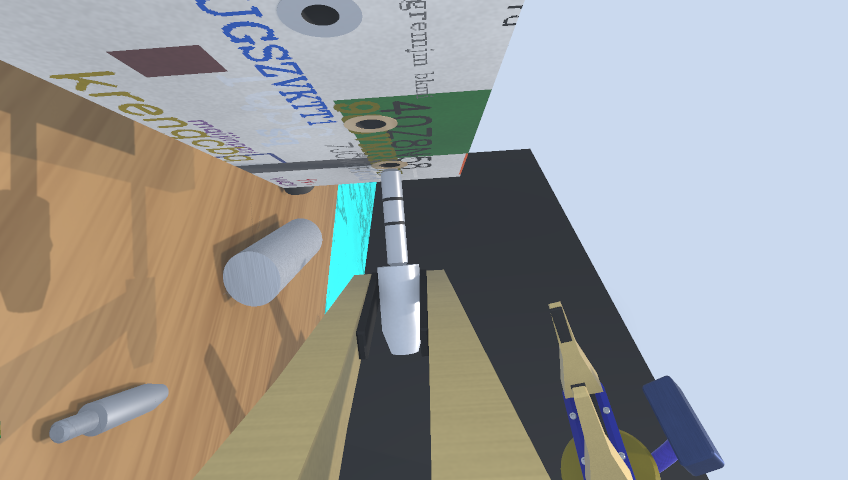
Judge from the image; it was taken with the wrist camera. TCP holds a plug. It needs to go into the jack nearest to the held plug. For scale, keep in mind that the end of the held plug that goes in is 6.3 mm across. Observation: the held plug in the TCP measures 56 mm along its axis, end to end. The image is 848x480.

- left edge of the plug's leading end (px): (383, 170)
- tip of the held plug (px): (390, 169)
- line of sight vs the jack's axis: 78°

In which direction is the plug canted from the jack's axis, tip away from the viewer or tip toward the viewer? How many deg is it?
0°
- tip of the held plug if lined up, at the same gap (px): (389, 169)
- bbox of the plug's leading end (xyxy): [383, 168, 397, 171]
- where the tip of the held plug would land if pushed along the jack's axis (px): (390, 165)
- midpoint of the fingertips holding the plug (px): (400, 281)
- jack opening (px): (389, 165)
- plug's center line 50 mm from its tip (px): (403, 330)

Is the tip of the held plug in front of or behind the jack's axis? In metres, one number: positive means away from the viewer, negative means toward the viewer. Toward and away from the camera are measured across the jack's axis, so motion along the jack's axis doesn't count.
0.0007
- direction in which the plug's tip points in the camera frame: [-0.08, -1.00, 0.05]

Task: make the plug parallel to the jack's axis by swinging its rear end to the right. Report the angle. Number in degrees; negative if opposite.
-1

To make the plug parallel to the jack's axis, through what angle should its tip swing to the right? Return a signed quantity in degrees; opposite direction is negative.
1
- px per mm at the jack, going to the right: 3.2
